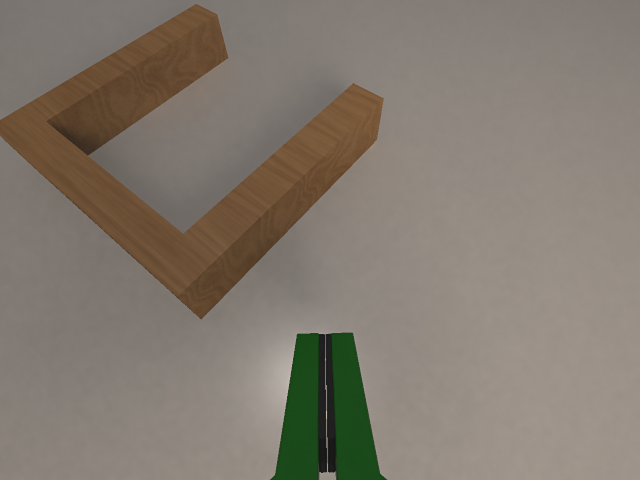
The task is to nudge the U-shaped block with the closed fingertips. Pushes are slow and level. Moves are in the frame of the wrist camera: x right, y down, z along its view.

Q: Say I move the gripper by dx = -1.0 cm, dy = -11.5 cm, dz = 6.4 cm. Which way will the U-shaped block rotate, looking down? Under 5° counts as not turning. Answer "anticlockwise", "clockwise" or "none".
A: anticlockwise

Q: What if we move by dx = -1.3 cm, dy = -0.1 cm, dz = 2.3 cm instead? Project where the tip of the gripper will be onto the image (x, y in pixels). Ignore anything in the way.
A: (294, 330)

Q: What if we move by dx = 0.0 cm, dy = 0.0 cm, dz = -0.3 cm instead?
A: (325, 351)
